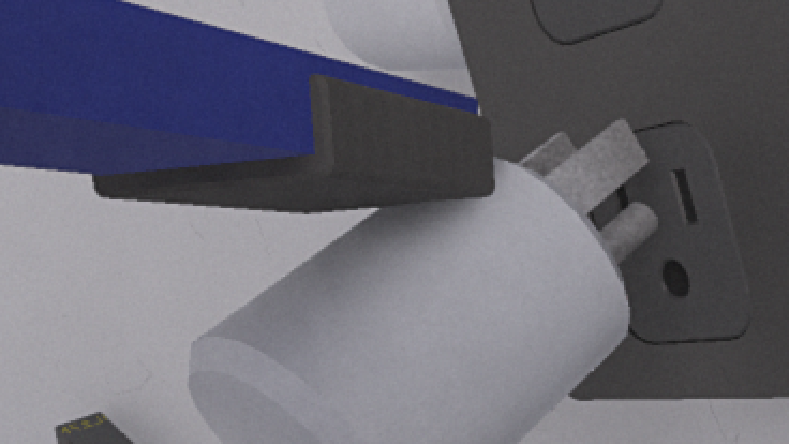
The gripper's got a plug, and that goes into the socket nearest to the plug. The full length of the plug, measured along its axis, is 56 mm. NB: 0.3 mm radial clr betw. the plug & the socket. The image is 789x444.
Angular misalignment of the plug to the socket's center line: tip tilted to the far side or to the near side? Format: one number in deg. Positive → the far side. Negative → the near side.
-3

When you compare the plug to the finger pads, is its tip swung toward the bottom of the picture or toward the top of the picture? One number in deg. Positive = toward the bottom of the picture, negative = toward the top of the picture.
-34

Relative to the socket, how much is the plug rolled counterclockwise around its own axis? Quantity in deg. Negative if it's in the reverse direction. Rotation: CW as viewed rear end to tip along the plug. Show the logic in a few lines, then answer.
Across its tip, its midline runs from (592, 125) to (654, 228)
Matched to the socket, that would run from (592, 125) to (655, 228)
So it's rolled about 1° clockwise
=> -1

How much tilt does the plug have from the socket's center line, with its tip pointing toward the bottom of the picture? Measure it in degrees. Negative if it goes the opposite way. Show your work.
Tip at (624, 178)
50 mm back along its center line: (329, 425)
If it were straight, that would be at (252, 277)
The difference has a component of 165.1 px toward the bottom of the picture
At about 9.65 px/mm, that's 165.1 / 9.65 = 17.1 mm
Its rear end leans asin(17.1 / 50) = 20° that way, so its tip points toward the top of the picture
=> -20

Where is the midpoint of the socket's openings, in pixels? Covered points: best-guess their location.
(662, 238)

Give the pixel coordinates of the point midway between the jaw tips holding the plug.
(409, 369)

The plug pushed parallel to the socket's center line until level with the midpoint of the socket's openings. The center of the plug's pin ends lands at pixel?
(645, 172)
